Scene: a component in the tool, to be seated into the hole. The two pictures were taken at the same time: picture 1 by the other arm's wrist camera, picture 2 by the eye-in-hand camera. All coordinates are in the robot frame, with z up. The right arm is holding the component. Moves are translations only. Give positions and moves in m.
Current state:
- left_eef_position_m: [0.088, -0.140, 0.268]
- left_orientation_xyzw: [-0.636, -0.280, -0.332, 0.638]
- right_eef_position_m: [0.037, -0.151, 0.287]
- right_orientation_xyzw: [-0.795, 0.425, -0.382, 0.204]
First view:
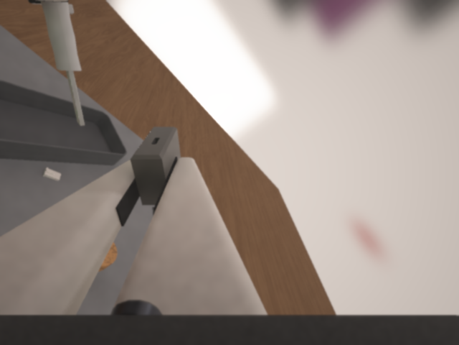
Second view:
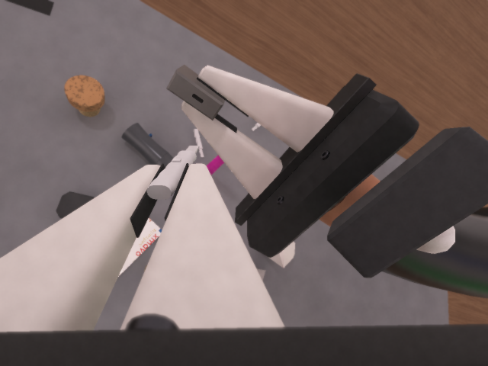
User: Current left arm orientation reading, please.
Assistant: [-0.636, -0.280, -0.332, 0.638]
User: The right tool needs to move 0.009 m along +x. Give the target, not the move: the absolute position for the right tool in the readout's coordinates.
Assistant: [0.046, -0.151, 0.287]
